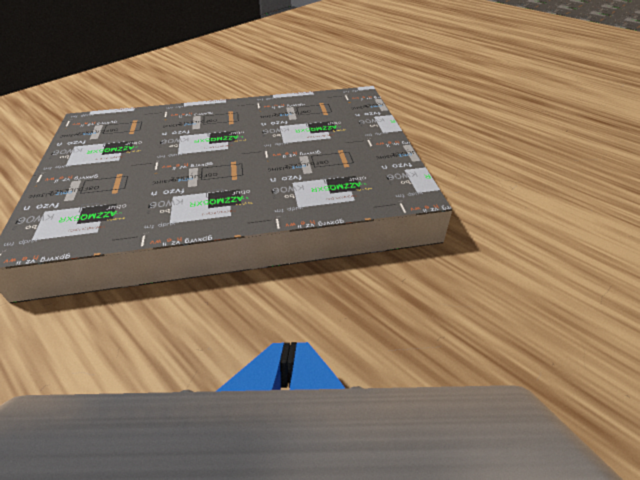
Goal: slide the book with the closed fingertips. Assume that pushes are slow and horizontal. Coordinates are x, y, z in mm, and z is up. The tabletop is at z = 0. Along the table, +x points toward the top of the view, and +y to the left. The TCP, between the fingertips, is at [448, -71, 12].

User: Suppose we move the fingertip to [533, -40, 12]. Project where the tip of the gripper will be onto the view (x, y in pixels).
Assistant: [235, 197]

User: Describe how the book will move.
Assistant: It slides along with almost no turn.

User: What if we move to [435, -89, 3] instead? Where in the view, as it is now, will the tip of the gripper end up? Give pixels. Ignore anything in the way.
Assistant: [345, 403]

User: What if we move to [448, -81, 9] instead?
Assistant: [322, 357]

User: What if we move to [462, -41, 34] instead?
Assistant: [195, 279]

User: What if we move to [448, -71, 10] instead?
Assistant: [291, 357]
